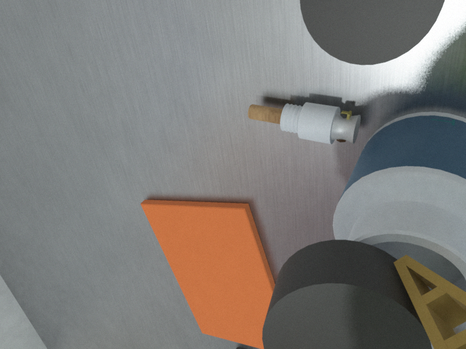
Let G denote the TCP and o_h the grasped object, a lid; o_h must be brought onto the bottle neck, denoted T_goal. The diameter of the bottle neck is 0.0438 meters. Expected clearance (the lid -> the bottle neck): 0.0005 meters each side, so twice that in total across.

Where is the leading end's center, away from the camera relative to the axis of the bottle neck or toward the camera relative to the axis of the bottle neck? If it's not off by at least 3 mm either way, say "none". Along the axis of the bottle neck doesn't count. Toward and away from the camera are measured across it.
Away

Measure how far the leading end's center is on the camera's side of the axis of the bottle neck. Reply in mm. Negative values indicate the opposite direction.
-9

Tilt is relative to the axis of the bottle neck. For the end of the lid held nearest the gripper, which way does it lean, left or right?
right

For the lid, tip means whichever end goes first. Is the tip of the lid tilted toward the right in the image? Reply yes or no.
no

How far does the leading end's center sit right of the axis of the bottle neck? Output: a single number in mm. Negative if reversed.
-17

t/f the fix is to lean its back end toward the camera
false

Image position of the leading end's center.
(344,299)

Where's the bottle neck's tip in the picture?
(405,284)

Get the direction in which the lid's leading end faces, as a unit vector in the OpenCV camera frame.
[0.27, -0.38, 0.88]

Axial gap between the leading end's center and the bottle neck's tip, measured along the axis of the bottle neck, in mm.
8 mm

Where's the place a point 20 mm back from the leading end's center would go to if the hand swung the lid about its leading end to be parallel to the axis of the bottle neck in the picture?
(327,348)

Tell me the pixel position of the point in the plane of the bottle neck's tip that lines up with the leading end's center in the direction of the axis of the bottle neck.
(349,283)

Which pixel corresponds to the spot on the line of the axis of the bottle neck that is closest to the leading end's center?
(402,301)

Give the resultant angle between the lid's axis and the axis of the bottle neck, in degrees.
16°
